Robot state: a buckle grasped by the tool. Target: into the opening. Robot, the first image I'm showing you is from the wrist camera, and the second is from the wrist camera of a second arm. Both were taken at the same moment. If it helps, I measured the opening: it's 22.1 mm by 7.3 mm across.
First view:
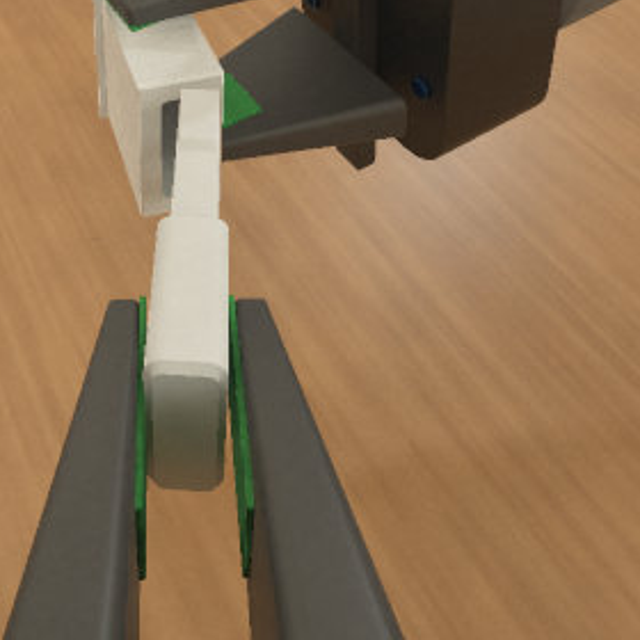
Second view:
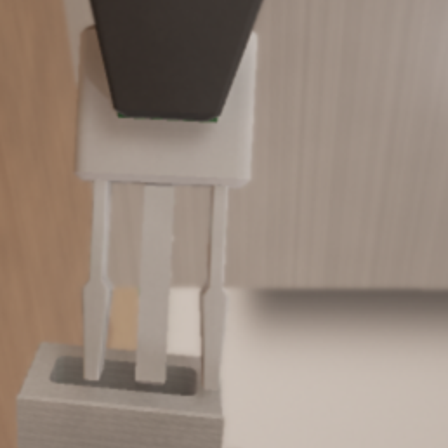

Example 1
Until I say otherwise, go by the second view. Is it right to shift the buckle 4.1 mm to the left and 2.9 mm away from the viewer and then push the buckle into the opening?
No. Swing the buckle's back end 20° toward the viewer, pivoting on its leading end. Then make that move, and slide it straight in.
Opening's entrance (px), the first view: (181, 148)
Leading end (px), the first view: (199, 133)
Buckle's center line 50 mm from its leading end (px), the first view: (185, 430)
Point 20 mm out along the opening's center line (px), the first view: (219, 236)
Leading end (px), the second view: (151, 378)
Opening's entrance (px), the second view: (123, 375)
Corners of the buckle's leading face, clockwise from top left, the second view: (89, 367), (215, 378), (218, 390), (83, 379)
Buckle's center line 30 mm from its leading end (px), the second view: (160, 173)
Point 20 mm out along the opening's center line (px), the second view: (127, 254)
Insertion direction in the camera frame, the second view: [-0.02, 0.94, 0.33]
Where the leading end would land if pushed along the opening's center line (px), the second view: (150, 388)
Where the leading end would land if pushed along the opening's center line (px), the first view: (196, 127)
